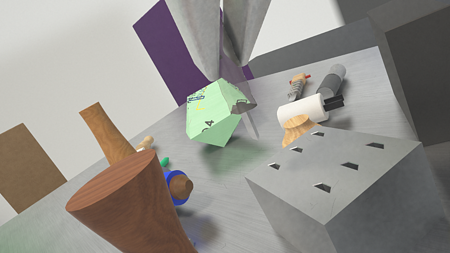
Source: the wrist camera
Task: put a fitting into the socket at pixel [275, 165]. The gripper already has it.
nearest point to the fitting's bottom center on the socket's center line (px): [256, 127]
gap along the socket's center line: 23.9 mm
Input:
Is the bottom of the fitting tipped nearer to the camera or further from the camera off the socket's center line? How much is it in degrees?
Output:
nearer, 1 degree
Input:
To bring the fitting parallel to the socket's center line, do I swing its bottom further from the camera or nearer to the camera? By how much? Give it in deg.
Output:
further, 1 degree
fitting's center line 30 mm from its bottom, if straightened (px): [227, 81]
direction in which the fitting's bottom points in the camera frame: [0.40, 0.88, 0.27]
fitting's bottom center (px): [256, 138]
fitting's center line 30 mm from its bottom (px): [230, 79]
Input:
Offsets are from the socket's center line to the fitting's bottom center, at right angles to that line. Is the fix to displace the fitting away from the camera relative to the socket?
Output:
Yes
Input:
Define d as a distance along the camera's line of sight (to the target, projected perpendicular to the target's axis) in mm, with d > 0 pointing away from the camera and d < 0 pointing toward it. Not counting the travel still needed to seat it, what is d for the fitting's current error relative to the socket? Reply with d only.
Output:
-14.0
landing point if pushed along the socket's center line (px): [277, 179]
